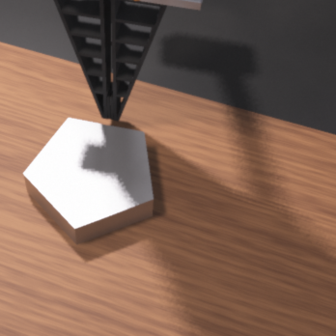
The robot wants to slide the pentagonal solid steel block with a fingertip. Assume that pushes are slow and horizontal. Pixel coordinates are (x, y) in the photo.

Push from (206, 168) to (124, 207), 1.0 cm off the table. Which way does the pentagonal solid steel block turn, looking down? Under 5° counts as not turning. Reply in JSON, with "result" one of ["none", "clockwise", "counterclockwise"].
{"result": "clockwise"}
